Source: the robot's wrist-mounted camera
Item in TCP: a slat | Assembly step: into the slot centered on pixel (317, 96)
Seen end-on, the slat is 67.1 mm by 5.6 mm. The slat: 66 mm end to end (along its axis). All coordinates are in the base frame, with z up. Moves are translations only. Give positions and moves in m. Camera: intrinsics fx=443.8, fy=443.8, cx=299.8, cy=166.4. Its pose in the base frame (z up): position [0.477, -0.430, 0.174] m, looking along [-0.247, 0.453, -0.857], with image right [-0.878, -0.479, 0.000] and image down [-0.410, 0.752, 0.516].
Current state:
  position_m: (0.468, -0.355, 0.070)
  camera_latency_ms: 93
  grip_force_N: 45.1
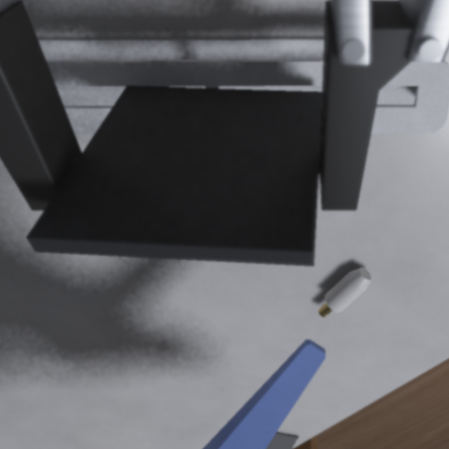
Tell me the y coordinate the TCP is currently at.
-0.355 m

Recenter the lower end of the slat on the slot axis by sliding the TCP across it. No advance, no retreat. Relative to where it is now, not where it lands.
(-0.029, -0.014, 0.000)
